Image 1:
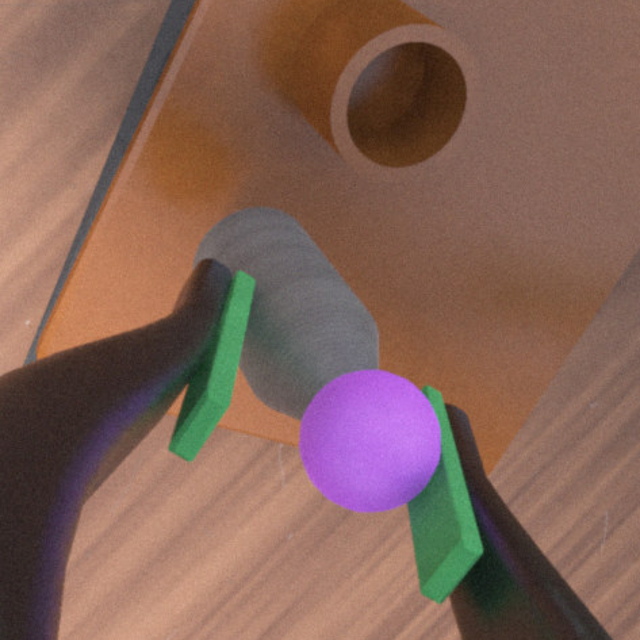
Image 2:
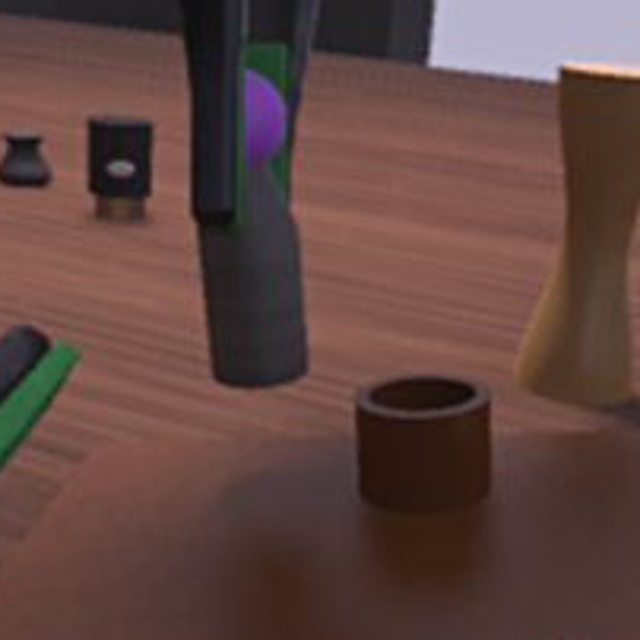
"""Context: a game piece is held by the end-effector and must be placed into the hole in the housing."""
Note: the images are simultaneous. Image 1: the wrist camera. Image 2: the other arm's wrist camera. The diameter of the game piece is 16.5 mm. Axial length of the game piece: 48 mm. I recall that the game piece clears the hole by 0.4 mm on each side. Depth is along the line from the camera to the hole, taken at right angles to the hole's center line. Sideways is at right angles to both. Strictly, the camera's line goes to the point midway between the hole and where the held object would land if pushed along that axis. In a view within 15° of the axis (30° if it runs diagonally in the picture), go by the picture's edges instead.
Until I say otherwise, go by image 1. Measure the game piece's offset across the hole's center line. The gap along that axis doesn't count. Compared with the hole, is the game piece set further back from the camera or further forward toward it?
Further back

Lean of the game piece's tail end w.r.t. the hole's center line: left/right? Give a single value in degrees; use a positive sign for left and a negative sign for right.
0

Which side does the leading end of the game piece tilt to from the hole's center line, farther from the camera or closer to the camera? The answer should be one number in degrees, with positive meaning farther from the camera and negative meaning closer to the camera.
-1

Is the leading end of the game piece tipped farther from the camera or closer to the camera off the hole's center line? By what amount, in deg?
closer, 1°
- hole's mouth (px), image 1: (407, 106)
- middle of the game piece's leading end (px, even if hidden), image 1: (251, 261)
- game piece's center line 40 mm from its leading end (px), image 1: (366, 435)
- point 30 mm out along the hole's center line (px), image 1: (517, 197)
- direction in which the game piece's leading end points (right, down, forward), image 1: [-0.36, -0.51, 0.78]
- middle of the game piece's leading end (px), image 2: (260, 373)
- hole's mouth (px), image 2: (422, 393)
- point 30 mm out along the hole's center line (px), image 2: (416, 200)
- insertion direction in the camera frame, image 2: [0.06, 0.92, 0.39]
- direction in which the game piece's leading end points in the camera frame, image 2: [0.07, 0.91, 0.41]
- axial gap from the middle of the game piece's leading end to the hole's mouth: 0.8 mm
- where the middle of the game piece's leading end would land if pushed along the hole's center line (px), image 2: (261, 378)
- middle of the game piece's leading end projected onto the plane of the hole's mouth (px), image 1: (249, 258)

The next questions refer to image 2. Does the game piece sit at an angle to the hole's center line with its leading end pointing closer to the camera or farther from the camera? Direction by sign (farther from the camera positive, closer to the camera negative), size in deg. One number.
+1

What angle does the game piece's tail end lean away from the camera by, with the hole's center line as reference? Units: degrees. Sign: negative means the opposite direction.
-1
